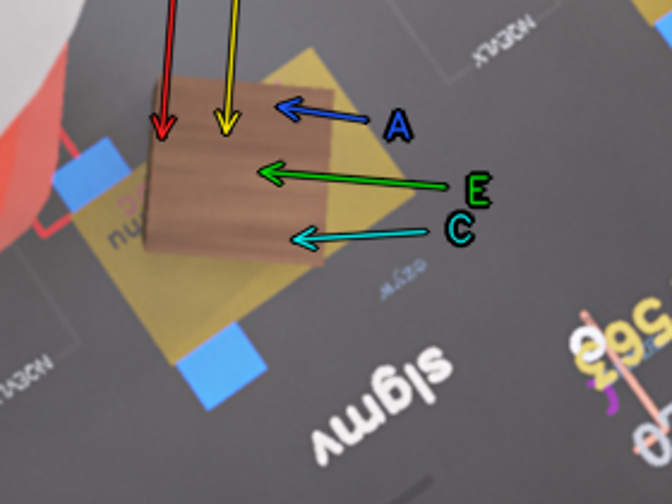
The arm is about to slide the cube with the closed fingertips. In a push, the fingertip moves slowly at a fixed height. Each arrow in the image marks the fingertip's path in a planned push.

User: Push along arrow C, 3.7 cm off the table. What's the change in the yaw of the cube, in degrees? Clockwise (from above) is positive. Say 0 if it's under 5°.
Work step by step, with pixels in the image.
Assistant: The push goes from (425, 231) to (295, 239).
In the image, it goes mostly left.
The center of mass is at (228, 169). Projected to the push's height, it's at (236, 169).
The push's line passes below the center of mass.
Pushing left, below the center of mass, turns it clockwise.
Answer: 12
